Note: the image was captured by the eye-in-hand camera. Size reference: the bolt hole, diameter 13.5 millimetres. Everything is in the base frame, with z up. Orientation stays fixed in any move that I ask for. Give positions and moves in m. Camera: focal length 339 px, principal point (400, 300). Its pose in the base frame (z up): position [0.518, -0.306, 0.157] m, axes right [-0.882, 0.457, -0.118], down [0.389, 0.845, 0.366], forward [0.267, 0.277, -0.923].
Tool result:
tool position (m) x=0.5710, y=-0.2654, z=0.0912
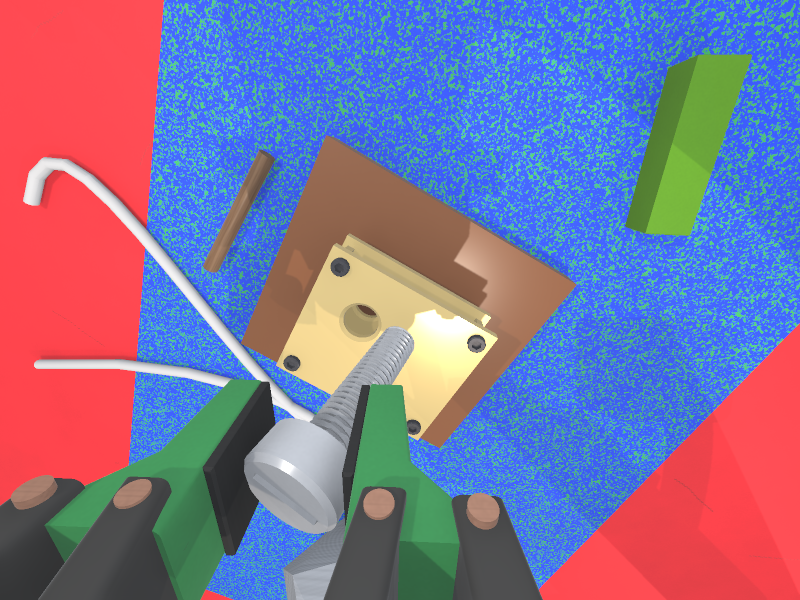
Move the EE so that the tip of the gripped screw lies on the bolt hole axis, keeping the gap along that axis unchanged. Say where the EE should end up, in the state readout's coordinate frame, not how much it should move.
x=0.5849, y=-0.2730, z=0.0912
